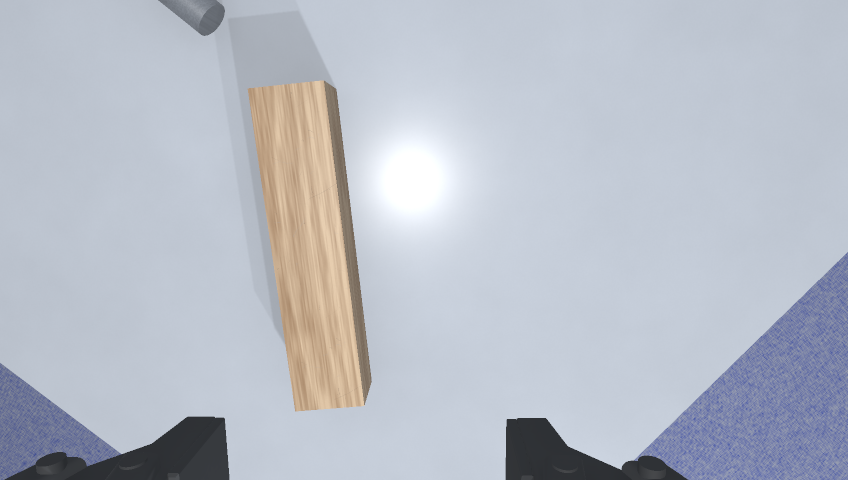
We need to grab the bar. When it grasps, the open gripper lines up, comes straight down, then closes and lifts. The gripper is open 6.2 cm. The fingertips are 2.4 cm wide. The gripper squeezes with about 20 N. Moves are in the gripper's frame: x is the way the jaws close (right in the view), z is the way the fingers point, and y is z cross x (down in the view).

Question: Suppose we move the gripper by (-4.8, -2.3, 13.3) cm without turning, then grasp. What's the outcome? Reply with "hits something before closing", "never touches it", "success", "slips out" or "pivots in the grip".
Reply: never touches it

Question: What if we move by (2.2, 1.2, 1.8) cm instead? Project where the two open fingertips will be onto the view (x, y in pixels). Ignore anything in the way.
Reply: (343, 467) and (580, 468)

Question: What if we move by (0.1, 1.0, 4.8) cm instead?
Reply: (294, 405) and (486, 406)

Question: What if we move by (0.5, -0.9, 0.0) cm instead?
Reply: (249, 427) and (529, 428)

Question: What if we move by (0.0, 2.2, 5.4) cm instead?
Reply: (299, 428) and (483, 429)

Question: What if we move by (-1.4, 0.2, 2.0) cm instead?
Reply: (209, 425) and (441, 426)

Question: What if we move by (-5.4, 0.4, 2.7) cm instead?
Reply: (80, 421) and (297, 422)
